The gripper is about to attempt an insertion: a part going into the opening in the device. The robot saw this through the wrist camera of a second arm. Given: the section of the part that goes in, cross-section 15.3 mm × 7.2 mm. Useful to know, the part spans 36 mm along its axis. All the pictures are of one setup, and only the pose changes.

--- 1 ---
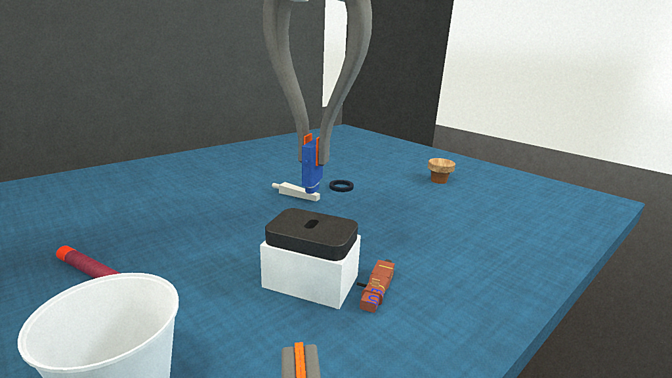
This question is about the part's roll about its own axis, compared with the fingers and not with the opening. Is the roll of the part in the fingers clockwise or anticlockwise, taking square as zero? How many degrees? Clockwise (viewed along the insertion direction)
0 deg
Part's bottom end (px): (312, 190)

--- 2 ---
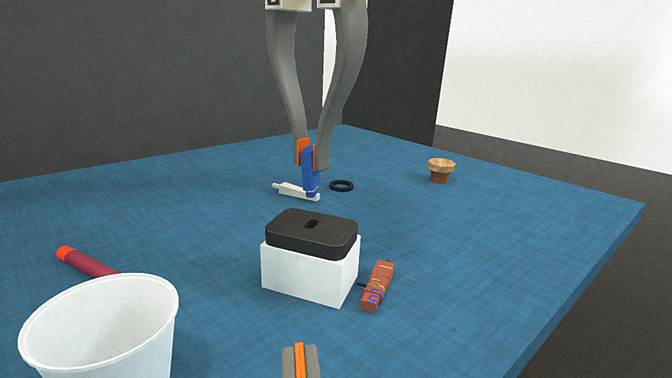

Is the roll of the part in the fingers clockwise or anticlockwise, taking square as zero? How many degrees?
Anticlockwise, 29 deg
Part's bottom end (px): (312, 194)

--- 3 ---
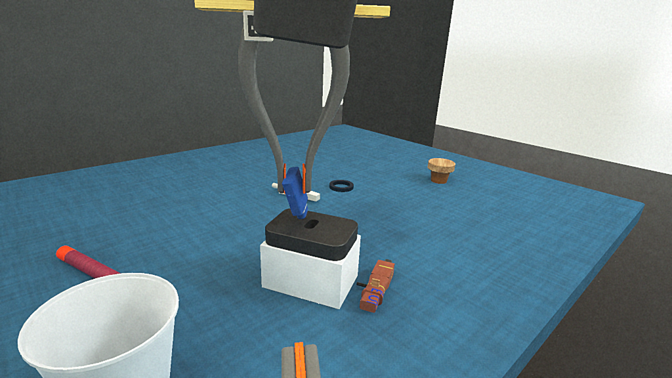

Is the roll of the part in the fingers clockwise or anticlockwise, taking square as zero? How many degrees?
Clockwise, 16 deg
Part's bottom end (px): (302, 213)

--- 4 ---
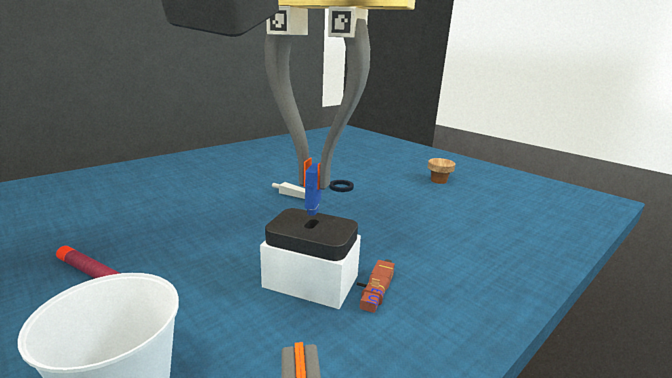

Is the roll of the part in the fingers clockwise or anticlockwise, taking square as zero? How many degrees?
Anticlockwise, 9 deg
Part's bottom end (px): (312, 211)

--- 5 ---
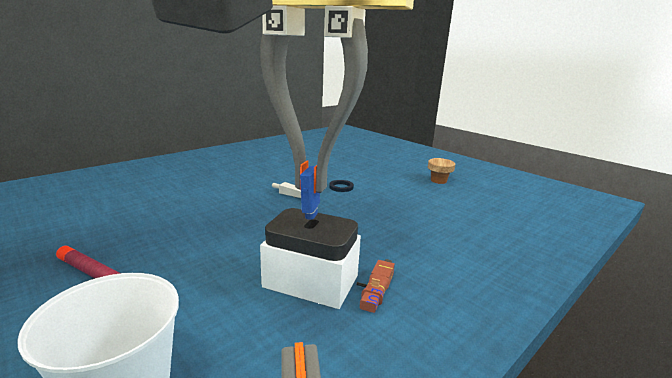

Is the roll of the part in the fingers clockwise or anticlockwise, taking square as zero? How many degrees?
Anticlockwise, 5 deg
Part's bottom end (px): (311, 215)

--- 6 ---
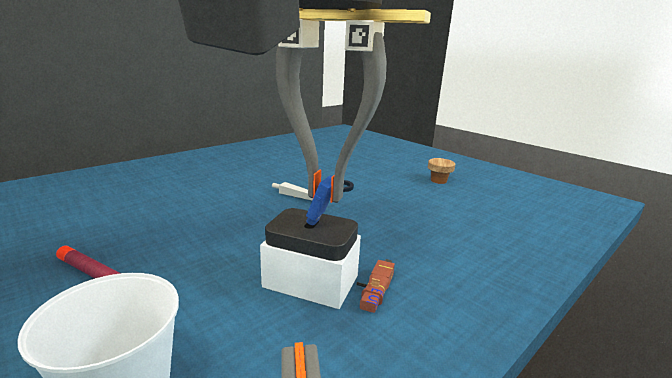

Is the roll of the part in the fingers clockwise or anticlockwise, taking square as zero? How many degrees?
Anticlockwise, 1 deg
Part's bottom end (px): (312, 220)

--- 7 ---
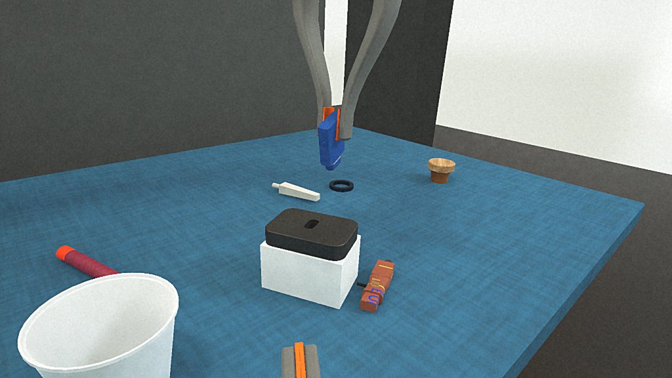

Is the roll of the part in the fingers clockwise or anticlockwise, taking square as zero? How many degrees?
Anticlockwise, 3 deg
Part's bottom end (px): (333, 164)

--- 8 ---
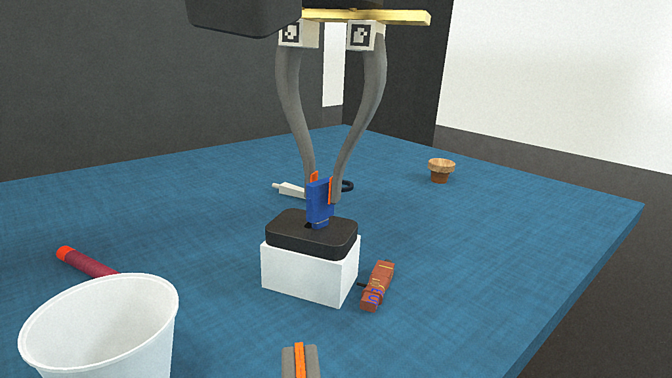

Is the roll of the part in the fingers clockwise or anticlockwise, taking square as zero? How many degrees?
Clockwise, 25 deg
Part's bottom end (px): (320, 225)
